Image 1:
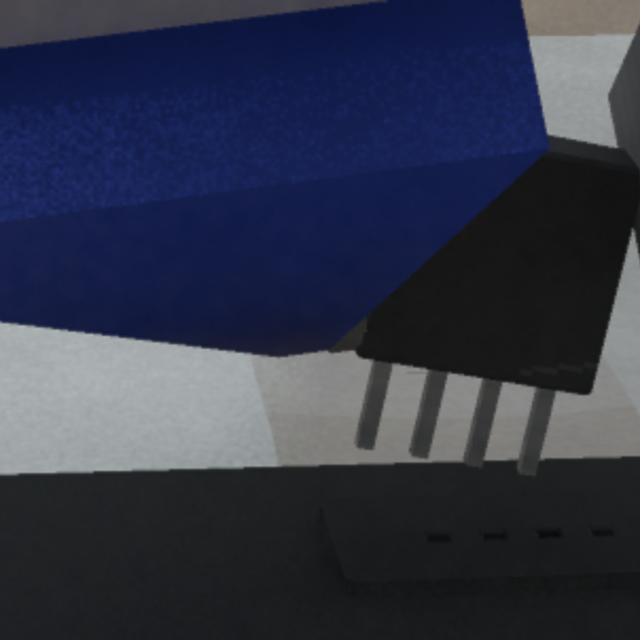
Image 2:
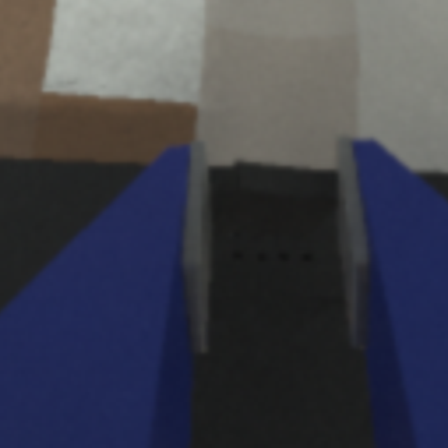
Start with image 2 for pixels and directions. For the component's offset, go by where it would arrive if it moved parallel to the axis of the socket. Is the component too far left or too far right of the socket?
left
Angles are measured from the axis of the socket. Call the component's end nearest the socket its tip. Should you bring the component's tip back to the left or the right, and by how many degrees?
The right, 11.0°
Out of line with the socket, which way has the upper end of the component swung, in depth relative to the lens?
Away from the lens
